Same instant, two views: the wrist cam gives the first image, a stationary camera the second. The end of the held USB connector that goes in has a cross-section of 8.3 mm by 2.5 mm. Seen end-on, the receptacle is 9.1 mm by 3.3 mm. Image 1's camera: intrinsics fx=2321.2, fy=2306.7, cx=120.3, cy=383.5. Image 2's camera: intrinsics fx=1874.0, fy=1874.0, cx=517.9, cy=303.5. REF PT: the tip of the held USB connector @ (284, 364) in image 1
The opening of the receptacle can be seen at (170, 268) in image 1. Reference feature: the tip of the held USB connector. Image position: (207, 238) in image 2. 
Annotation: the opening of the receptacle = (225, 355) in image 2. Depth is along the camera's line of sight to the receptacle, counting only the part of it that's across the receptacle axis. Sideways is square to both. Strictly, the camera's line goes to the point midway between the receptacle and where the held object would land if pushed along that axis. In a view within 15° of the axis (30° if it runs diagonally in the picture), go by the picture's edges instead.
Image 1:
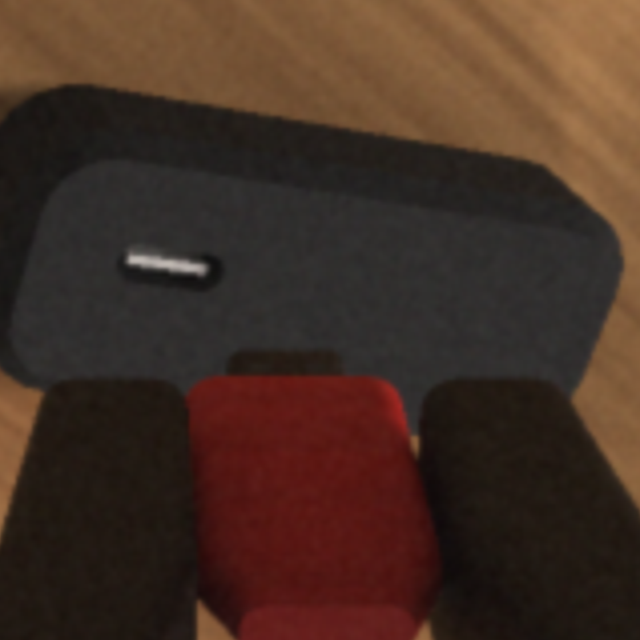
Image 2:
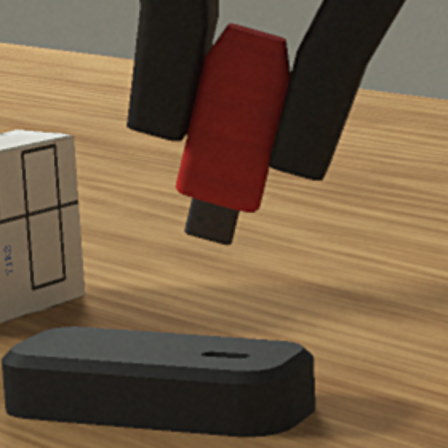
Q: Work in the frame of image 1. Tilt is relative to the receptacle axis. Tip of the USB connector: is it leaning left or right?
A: Right.
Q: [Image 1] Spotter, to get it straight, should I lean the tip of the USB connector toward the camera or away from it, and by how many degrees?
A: Toward the camera, 13°
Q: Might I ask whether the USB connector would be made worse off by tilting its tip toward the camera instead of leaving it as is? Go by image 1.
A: No
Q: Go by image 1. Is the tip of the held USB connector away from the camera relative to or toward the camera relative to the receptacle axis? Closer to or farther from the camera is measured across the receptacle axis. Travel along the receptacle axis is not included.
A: Toward
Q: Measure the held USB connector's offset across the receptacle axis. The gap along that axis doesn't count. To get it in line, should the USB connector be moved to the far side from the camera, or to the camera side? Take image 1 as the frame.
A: To the far side from the camera, 1.2 mm.
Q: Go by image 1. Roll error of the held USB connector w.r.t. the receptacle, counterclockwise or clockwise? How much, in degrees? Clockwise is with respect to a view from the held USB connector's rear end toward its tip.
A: 16 degrees counterclockwise
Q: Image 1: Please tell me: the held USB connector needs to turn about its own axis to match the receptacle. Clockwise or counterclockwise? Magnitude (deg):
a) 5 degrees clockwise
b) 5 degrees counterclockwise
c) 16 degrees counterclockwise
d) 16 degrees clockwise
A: d
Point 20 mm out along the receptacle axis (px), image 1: (256, 389)
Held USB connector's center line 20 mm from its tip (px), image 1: (305, 496)
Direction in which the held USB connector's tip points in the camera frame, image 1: [0.00, -0.42, 0.91]
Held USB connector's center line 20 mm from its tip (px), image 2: (234, 127)
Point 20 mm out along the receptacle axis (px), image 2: (219, 242)
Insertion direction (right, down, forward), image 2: [0.01, 0.97, 0.25]
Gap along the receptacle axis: 21.2 mm
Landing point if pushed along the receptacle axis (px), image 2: (214, 359)
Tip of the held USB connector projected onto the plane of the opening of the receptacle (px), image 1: (190, 238)
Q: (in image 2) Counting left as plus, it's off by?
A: 2.0 mm
